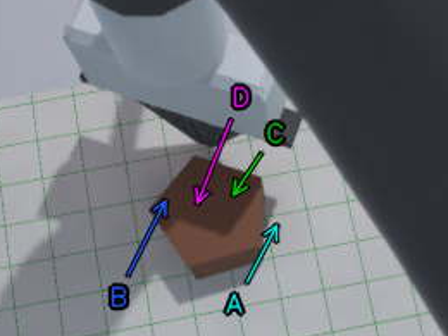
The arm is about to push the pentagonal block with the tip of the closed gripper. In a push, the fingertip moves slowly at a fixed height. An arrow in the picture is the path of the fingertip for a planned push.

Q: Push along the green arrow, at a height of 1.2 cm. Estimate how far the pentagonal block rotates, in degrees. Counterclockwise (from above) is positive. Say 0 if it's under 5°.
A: 0
